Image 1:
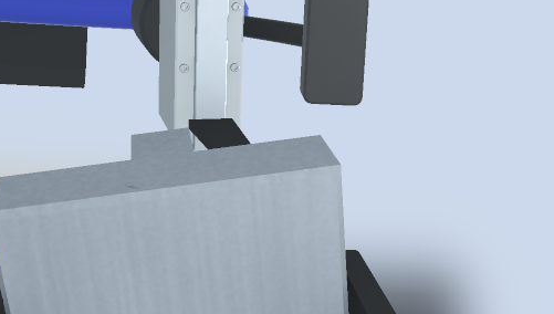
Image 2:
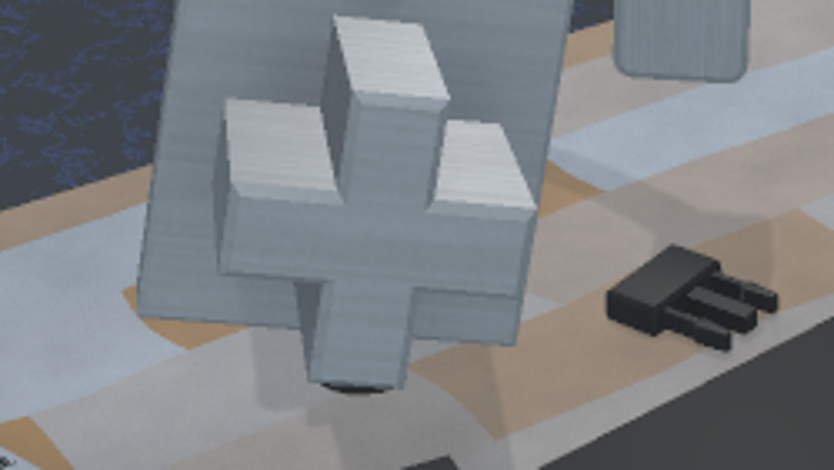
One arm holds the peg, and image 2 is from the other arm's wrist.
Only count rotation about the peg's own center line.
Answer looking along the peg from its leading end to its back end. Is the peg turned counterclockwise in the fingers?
no
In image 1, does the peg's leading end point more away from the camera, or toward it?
away
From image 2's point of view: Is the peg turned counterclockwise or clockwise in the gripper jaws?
clockwise
